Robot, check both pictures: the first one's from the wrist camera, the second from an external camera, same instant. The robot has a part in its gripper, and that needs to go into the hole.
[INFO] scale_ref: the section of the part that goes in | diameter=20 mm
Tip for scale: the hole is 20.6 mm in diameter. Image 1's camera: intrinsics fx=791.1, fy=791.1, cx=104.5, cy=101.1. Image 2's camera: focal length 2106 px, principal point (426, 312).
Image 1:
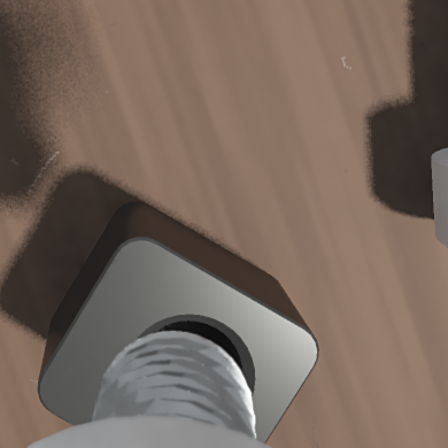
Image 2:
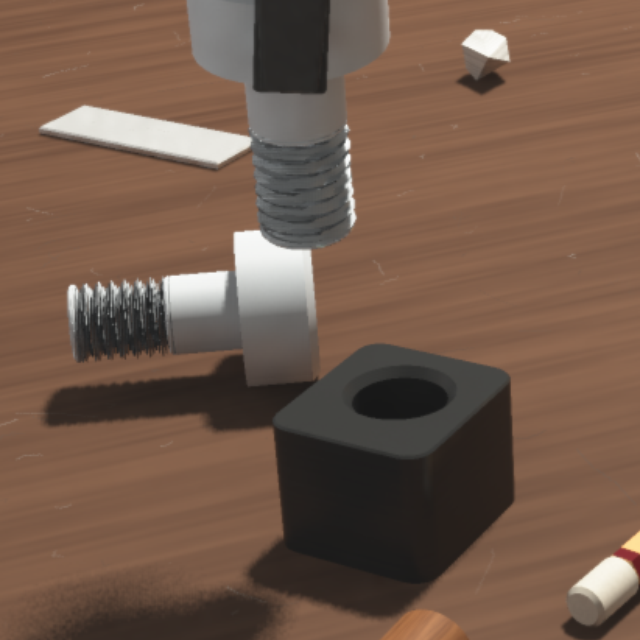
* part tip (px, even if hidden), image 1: (175, 400)
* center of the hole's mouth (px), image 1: (188, 378)
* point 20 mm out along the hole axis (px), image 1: (200, 434)
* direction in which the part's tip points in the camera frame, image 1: [0.12, -0.10, 0.99]
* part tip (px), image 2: (307, 227)
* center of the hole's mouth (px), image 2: (399, 392)
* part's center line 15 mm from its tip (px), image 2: (301, 162)
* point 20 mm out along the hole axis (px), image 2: (393, 307)
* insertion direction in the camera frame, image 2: [0.05, 0.90, 0.44]
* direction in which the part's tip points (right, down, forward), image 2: [0.05, 0.85, 0.53]
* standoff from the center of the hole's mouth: 41.8 mm
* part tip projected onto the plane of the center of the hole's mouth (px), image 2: (322, 409)
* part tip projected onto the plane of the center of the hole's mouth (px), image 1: (156, 293)
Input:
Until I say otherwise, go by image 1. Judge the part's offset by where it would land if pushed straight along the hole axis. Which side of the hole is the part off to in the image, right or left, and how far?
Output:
Left, 2.7 mm
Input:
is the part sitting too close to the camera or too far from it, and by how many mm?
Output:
too close to the camera, 17.1 mm
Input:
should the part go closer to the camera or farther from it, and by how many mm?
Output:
farther from the camera, 17.1 mm
